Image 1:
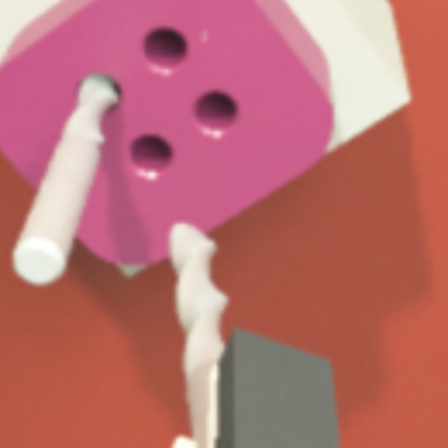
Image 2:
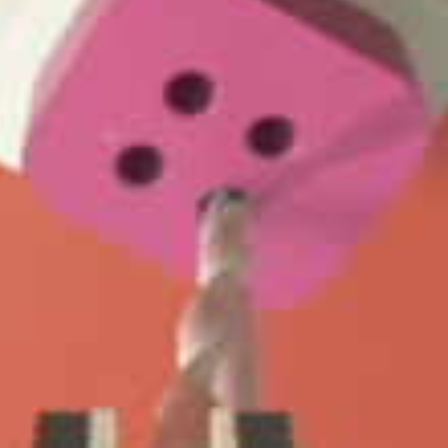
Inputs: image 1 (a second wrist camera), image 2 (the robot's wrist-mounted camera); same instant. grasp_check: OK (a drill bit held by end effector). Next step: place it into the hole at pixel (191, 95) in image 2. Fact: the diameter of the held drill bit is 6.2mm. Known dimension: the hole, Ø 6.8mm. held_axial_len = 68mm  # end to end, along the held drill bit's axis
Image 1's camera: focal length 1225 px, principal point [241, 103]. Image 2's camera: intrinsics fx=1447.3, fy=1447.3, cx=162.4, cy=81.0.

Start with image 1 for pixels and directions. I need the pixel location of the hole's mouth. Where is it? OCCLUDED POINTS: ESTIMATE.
[215, 113]
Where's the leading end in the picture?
[191, 237]
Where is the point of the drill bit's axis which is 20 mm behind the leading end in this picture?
[202, 305]
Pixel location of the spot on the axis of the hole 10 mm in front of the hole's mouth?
[211, 140]
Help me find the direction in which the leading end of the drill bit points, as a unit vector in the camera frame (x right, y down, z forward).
[-0.11, -0.31, 0.94]
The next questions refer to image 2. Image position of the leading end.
[236, 222]
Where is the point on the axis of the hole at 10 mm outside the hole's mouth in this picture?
[192, 131]
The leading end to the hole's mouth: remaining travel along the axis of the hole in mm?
31.7 mm
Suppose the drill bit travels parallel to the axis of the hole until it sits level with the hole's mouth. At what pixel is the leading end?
[226, 92]
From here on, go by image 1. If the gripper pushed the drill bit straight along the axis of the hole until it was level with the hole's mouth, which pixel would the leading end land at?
[206, 138]
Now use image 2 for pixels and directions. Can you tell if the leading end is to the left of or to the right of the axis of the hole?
right
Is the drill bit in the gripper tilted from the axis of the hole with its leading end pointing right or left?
right
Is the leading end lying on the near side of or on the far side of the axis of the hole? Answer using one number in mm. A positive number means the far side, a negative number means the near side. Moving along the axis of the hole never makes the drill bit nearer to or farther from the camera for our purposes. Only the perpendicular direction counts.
-0.1
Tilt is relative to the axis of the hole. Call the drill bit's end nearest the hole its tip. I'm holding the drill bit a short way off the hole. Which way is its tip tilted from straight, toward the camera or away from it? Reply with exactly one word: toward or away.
away
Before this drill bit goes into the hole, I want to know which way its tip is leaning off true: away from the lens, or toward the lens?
Away from the lens
